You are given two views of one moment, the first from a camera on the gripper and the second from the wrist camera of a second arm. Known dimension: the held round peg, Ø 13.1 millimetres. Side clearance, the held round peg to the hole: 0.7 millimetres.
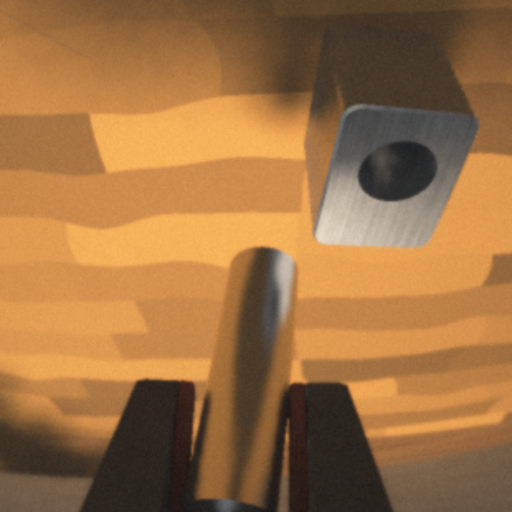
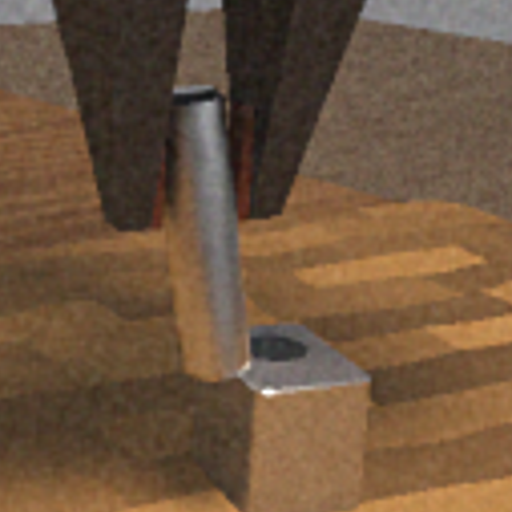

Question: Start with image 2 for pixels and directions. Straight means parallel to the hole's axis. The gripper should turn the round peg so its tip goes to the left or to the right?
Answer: So the tip goes to the left.
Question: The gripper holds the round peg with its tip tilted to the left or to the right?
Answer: The tip is tilted to the right.
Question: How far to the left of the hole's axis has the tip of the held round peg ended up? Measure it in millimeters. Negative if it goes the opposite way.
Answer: 10.6
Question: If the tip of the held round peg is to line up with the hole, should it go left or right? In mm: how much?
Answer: right, 10.6 mm
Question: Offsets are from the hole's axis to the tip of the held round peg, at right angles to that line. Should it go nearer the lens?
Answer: No
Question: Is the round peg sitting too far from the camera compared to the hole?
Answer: No
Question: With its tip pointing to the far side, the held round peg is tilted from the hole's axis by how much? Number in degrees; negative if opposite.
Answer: -3
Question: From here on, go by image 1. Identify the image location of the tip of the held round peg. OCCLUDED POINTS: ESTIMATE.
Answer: (264, 265)
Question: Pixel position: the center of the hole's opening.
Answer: (398, 172)
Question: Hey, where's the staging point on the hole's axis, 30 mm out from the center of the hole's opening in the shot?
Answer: (432, 318)
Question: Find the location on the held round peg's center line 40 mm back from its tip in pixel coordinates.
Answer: (238, 457)
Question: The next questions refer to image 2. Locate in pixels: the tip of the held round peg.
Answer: (216, 372)
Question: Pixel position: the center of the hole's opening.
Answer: (273, 348)
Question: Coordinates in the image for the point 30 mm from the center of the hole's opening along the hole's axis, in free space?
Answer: (282, 203)
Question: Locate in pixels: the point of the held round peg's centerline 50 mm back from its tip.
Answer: (187, 96)
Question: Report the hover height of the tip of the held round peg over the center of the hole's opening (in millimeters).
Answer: 5.2 mm
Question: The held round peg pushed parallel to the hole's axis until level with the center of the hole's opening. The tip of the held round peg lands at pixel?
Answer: (215, 399)
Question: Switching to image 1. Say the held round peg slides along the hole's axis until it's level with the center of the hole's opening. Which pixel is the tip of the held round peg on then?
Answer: (264, 244)
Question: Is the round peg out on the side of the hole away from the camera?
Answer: Yes
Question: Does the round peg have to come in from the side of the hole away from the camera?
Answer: Yes
